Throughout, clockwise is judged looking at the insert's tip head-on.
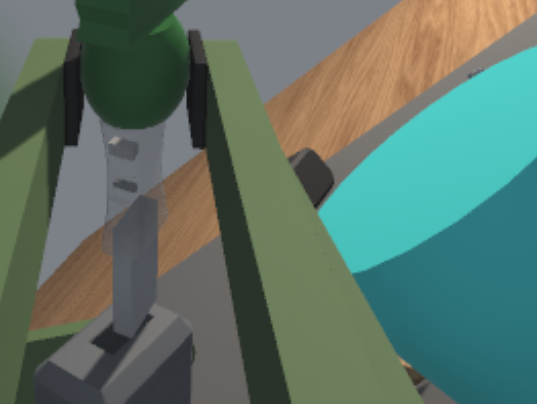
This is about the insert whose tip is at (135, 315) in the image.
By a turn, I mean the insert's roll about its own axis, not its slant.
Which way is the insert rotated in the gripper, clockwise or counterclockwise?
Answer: counterclockwise
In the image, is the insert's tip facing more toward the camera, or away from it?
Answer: away
